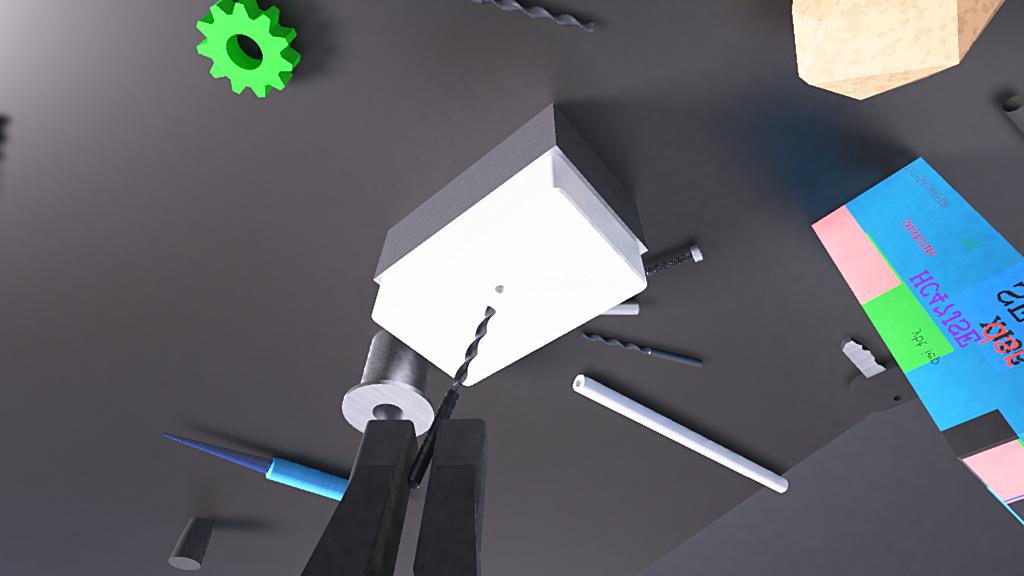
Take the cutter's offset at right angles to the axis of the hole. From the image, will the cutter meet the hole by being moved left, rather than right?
No
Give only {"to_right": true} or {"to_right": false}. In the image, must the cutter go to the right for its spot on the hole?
{"to_right": true}
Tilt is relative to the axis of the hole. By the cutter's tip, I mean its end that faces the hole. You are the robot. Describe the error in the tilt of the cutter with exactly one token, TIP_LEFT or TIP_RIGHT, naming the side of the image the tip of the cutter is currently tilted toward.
TIP_RIGHT
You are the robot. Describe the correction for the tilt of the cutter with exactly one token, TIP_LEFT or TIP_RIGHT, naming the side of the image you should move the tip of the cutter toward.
TIP_LEFT
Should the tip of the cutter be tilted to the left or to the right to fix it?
The tip should be tilted to the left.
